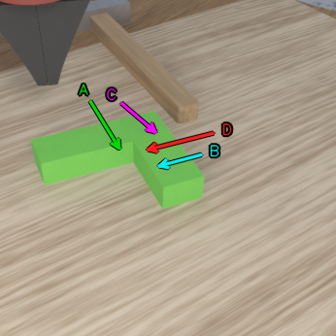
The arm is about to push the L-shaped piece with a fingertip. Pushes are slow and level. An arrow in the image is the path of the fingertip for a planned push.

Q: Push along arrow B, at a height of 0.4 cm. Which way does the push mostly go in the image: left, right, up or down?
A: left

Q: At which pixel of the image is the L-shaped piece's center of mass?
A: [124, 154]

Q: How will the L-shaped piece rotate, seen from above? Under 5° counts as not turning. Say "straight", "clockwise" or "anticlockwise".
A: clockwise
